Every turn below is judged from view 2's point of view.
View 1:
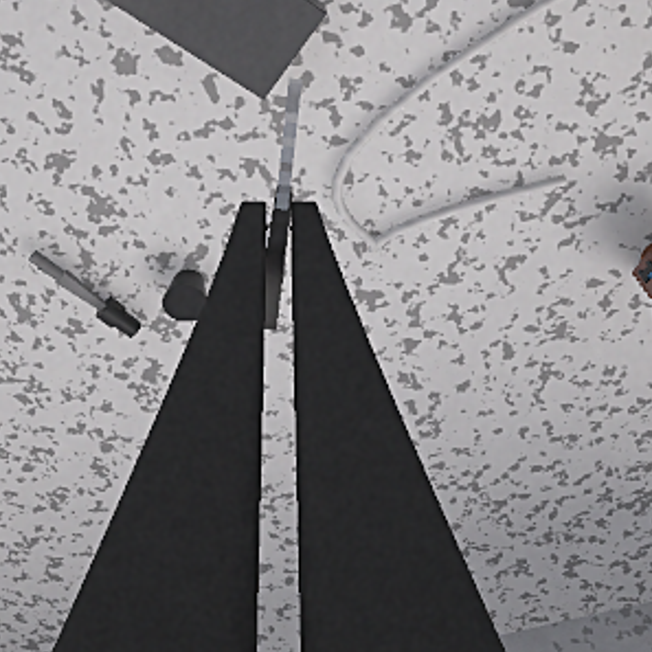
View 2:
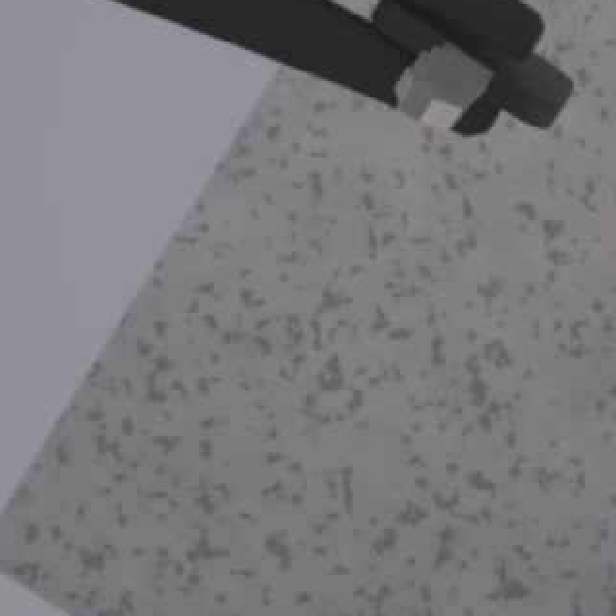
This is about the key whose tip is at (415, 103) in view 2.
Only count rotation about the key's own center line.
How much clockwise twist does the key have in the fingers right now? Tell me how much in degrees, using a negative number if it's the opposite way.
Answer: 4
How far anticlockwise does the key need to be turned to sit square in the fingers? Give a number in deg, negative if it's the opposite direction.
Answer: 4
